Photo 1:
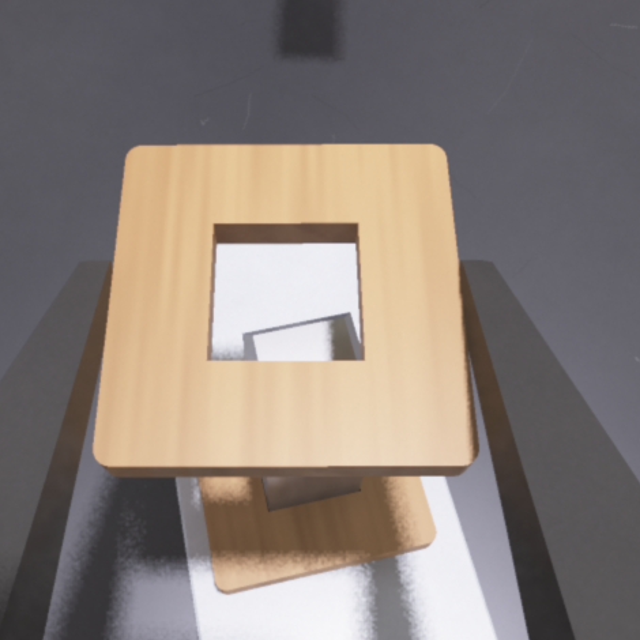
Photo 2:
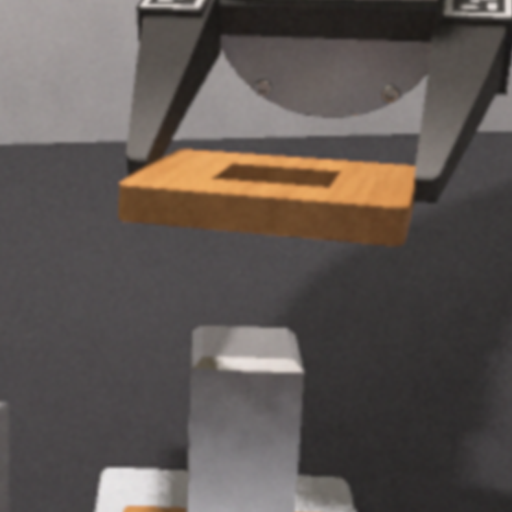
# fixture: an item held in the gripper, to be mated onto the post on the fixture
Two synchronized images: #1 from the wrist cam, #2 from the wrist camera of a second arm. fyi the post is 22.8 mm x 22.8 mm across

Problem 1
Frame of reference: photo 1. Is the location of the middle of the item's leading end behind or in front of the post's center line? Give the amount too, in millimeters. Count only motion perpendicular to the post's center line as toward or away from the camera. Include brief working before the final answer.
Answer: Photo 1: bottom at [286, 307], post at [309, 369]
Photo 2: bottom at [275, 209], post at [245, 342]
Let g be the gap along the axis, d the offset away from photo 1's camera, and s the offset to the right in photo 1
s ≈ -4.5 mm
In photo 1 it looks 9.6 mm out along the axis: 0.39 g + 0.92 d + 0.03 s = 9.6
In photo 2 it looks 27.9 mm out along the axis: 0.94 g - 0.34 d + 0.07 s = 27.9
Solving: g = 29.3 mm, d = -1.9 mm
Final answer: In front, 1.9 mm
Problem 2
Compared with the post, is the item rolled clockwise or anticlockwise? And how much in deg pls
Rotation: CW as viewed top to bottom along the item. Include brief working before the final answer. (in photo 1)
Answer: Across its bottom, its midline runs from [119, 308] to [453, 307]
Matched to the post, that would run from [120, 341] to [445, 274]
So it's rolled about 12° clockwise
Final answer: Clockwise, 12 degrees
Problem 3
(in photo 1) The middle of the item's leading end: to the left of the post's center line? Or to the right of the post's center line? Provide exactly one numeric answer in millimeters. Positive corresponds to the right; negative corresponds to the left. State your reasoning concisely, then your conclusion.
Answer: Bottom at [286, 307], post at [309, 369]
Gap along the axis ≈ 29.4 mm
Pushed straight on, it lands at [286, 377]
Its miss has a component of 23.3 px to the left
Scale that way ≈ 5.14 px/mm
Offset = 23.3 / 5.14 = 4.5 mm
Final answer: -4.5
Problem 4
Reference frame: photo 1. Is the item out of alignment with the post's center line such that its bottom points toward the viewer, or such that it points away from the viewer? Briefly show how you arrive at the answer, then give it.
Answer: Bottom at [286, 307]
10 mm back along its center line: [285, 281]
If it were straight, that would be at [286, 277]
The difference has a component of 3.7 px toward the viewer
At about 5.73 px/mm, that's 3.7 / 5.73 = 0.6 mm
Its top leans asin(0.6 / 10) = 3° that way, so its bottom points away from the viewer
Final answer: Away
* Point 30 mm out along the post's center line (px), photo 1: [314, 296]
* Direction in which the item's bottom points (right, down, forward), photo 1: [0.01, 0.47, 0.88]
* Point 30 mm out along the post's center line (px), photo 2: [252, 206]
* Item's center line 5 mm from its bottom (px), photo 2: [277, 185]
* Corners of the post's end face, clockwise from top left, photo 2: [201, 325], [286, 328], [293, 359], [202, 356]
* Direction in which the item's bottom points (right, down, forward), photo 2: [-0.03, 0.97, 0.25]
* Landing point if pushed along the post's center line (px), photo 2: [268, 341]
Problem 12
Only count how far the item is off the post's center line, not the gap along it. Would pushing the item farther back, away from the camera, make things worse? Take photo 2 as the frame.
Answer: Yes
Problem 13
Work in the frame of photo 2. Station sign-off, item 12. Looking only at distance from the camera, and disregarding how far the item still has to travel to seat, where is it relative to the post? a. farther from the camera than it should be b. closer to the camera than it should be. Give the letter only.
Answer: a
